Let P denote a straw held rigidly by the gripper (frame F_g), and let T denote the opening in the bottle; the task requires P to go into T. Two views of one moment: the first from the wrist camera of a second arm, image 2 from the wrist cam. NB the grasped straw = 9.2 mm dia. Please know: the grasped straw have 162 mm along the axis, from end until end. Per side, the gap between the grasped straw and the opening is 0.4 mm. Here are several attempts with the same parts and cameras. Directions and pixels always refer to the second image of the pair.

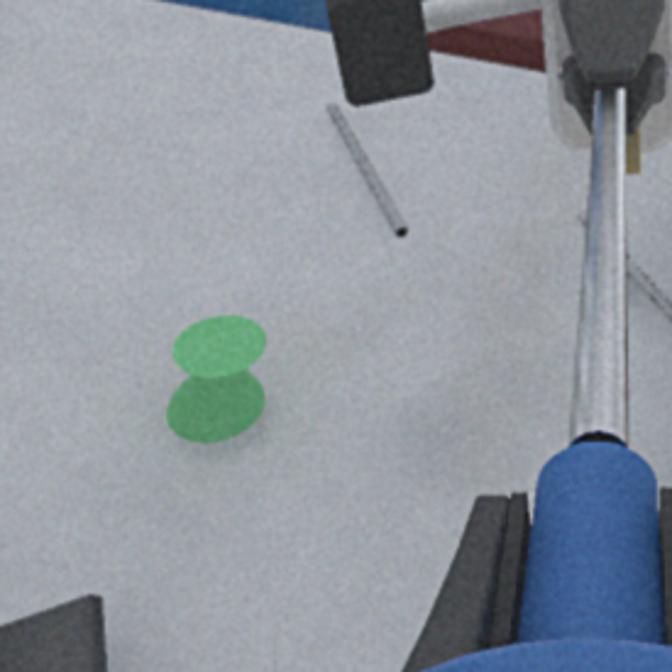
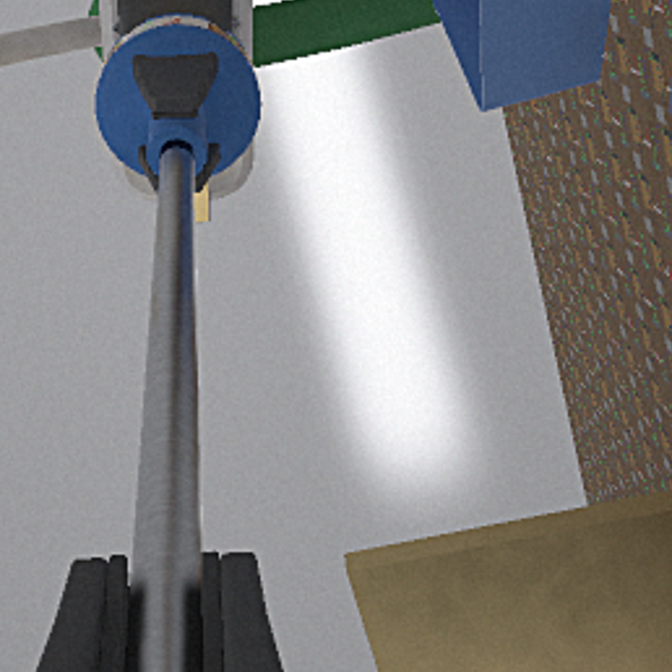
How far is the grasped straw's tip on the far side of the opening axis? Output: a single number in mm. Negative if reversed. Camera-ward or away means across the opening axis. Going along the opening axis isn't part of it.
0

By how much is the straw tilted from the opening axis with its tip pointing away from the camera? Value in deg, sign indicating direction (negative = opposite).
0

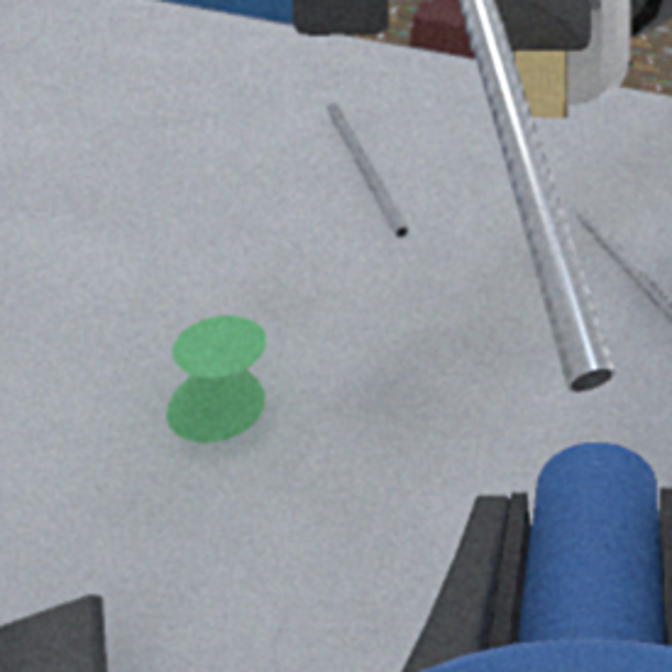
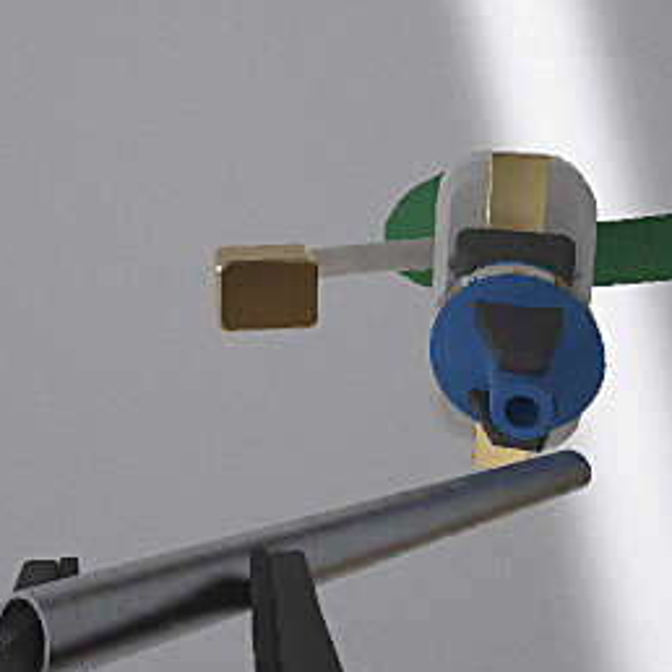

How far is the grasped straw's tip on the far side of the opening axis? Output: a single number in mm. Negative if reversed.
0

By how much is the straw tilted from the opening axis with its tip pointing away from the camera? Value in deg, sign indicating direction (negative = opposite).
24
